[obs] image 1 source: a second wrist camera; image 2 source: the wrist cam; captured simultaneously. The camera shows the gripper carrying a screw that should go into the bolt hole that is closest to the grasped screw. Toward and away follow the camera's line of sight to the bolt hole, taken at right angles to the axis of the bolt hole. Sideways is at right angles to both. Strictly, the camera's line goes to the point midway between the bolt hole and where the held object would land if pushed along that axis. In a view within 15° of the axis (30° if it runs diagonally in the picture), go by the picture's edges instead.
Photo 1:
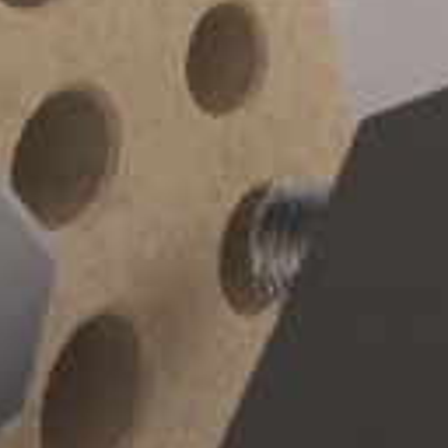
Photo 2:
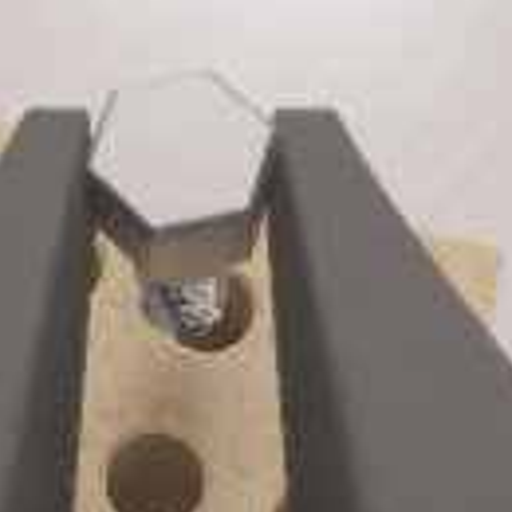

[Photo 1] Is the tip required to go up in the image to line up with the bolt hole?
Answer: no
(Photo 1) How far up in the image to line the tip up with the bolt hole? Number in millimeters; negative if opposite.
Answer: -1.5
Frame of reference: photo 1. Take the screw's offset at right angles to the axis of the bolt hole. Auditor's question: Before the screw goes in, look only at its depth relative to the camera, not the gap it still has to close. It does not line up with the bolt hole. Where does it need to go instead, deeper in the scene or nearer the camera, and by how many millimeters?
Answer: Deeper in the scene, 3.6 mm
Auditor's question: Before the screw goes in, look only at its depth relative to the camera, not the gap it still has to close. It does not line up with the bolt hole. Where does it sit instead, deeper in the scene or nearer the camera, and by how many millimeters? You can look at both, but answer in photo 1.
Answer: Nearer the camera, 3.6 mm
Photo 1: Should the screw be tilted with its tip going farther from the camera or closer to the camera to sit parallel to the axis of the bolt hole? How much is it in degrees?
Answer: 0.3° farther
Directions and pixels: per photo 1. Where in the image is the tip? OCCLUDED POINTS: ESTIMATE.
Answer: (281, 237)
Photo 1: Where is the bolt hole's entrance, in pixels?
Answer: (261, 251)
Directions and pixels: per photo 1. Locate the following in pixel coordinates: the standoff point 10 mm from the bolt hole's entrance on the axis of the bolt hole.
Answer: (320, 258)
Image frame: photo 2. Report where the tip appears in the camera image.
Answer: (181, 298)
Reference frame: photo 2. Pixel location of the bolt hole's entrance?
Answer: (207, 307)
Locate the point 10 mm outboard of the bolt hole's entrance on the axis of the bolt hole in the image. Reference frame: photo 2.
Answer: (209, 280)
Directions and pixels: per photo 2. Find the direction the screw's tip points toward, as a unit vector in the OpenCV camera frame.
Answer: [0.00, 0.45, 0.89]
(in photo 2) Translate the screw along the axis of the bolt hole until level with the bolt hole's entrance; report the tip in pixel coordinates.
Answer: (181, 316)
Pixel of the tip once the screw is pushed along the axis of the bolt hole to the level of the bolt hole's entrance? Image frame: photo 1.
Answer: (244, 233)
